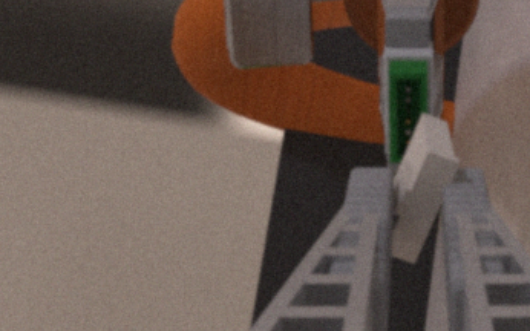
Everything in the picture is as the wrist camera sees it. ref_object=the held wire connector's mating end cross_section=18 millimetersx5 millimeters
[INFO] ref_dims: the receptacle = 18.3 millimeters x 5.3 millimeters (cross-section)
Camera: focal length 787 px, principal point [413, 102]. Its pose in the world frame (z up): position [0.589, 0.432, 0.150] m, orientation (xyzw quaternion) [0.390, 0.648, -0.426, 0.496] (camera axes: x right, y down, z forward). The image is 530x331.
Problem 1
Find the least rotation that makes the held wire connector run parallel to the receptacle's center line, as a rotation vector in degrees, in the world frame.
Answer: [2, 0, 0]
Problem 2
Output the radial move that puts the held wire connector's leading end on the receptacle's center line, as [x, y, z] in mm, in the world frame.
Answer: [0.6, -0.2, 1.8]
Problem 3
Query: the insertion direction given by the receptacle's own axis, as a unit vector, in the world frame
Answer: [0.03, -1.00, -0.09]
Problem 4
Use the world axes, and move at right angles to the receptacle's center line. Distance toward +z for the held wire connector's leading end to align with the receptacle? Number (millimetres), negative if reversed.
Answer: +1.8
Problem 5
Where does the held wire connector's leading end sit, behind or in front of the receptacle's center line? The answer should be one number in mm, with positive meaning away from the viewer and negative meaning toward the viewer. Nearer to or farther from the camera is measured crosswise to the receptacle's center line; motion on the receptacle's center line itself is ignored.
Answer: -0.2
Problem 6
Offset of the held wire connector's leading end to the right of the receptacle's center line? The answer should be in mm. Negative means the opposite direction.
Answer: +1.9
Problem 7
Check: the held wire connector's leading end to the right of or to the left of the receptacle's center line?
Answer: right
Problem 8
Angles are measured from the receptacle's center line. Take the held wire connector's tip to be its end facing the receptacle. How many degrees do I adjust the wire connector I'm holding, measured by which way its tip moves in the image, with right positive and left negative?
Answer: 1.7°
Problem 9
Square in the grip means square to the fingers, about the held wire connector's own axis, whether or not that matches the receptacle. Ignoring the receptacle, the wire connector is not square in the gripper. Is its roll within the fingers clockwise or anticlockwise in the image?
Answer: Clockwise
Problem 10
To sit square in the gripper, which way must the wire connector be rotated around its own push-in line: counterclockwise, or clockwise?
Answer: It must be rotated counterclockwise, by 22.3 degrees.
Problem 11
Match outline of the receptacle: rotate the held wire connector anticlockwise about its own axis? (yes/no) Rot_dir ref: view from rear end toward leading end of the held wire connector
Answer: yes
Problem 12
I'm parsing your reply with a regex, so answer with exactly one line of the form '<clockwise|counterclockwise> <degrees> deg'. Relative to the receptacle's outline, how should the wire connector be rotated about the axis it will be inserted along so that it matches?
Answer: counterclockwise 22.3 deg
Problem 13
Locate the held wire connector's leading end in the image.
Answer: [416, 158]
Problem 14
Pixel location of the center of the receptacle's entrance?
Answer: [408, 118]
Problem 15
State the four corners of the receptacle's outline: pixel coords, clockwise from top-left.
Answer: [396, 78], [420, 78], [420, 157], [397, 157]
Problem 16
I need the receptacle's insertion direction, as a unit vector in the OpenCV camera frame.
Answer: [0.00, -0.29, 0.96]
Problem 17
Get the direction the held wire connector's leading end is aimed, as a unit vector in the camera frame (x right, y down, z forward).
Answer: [-0.03, -0.30, 0.95]
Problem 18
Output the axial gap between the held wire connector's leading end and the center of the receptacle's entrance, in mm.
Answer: 25.1
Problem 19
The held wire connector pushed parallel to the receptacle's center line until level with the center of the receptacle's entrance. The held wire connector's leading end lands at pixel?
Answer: [416, 117]
